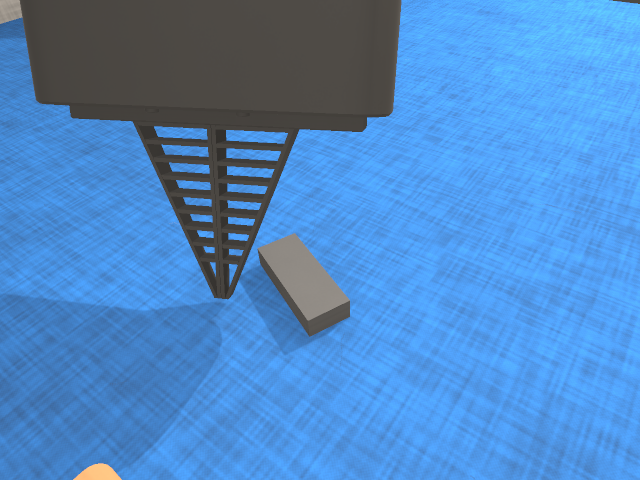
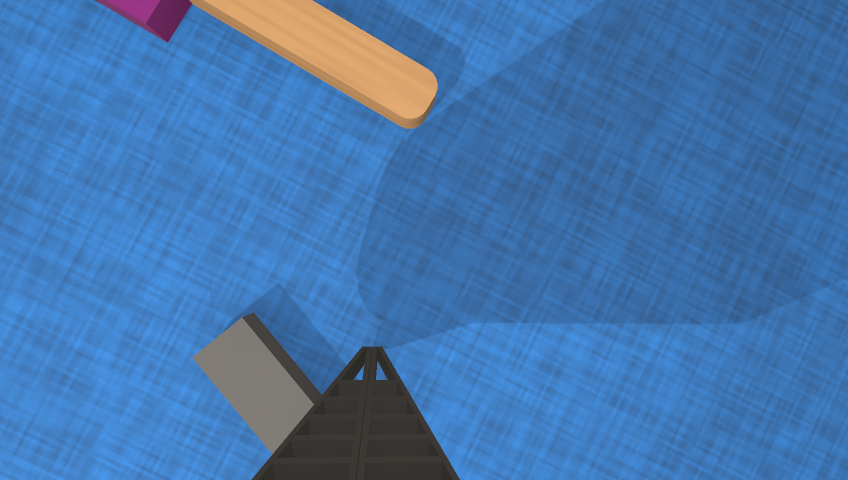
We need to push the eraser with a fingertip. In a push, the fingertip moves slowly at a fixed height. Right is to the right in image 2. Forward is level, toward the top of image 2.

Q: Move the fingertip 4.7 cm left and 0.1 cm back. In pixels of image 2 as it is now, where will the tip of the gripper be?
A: [231, 358]

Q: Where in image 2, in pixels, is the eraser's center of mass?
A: [272, 391]

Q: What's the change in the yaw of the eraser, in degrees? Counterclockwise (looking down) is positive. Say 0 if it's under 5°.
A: 36

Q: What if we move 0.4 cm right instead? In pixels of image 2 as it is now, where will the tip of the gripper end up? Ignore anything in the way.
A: [384, 353]

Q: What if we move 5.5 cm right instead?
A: [532, 351]
